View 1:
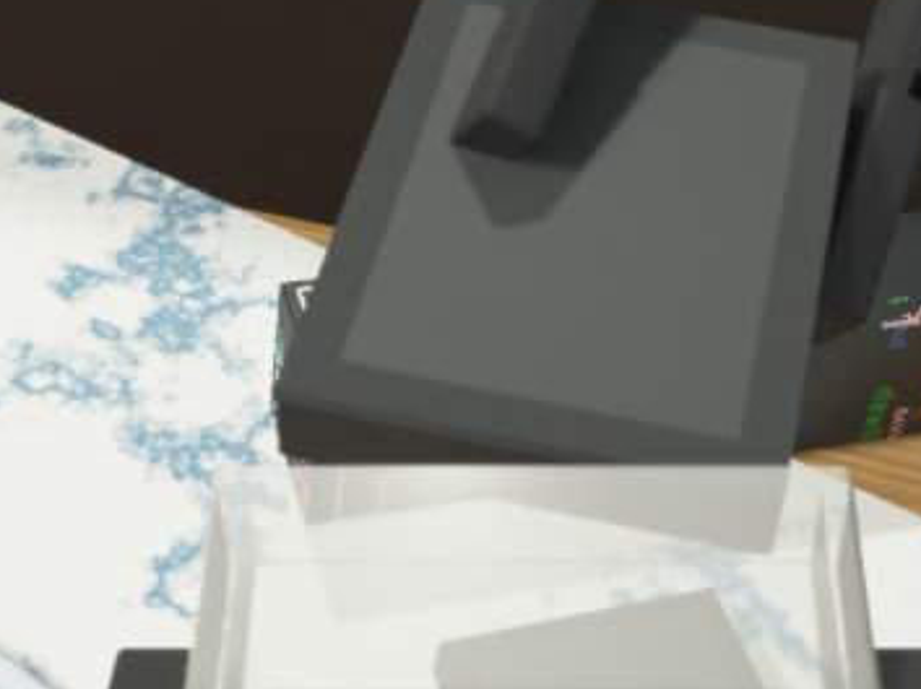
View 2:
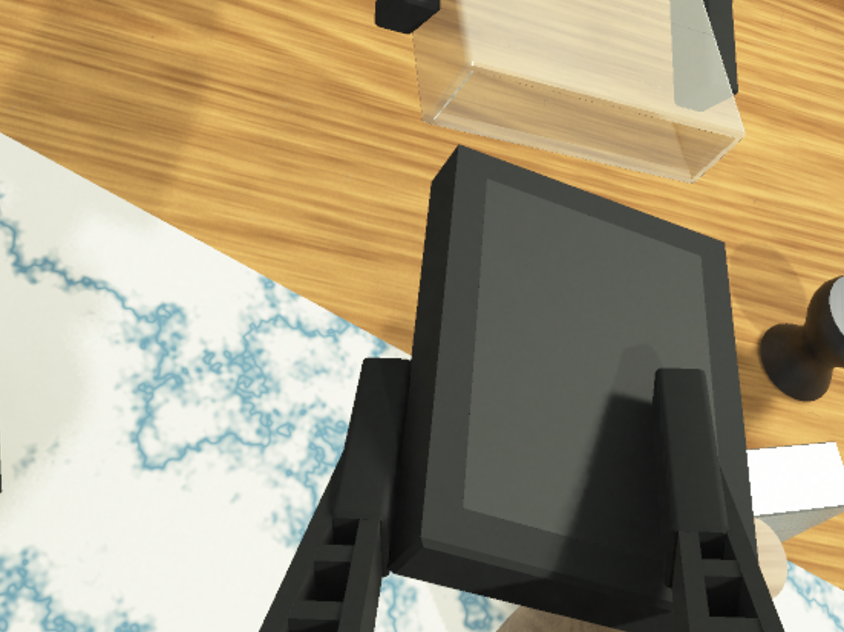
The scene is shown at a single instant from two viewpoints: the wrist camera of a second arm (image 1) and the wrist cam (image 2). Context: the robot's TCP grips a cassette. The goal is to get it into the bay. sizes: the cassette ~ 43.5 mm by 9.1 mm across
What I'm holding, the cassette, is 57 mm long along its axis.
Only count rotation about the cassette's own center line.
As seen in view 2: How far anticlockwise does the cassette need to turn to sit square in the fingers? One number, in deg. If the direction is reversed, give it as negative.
27
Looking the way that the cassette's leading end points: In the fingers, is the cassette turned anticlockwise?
No
